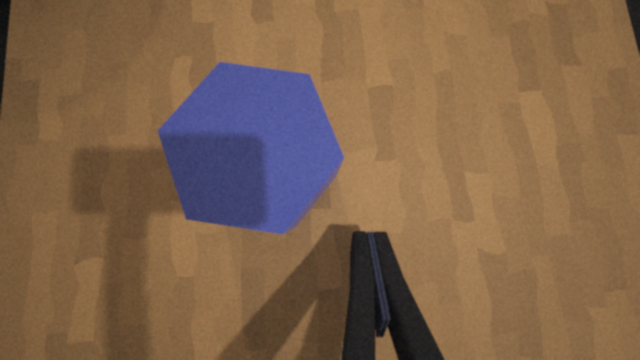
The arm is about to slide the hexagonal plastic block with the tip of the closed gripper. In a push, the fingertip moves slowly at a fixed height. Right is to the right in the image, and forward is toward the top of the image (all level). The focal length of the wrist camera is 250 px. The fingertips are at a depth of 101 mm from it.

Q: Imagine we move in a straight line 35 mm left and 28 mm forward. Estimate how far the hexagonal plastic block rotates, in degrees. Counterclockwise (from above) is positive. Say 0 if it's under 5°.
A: 0

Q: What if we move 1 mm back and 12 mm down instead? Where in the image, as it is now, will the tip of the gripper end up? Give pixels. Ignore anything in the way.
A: (362, 240)

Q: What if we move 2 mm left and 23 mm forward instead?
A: (361, 185)

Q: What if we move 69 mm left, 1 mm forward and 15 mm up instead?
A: (176, 242)

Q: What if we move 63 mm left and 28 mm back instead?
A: (209, 314)
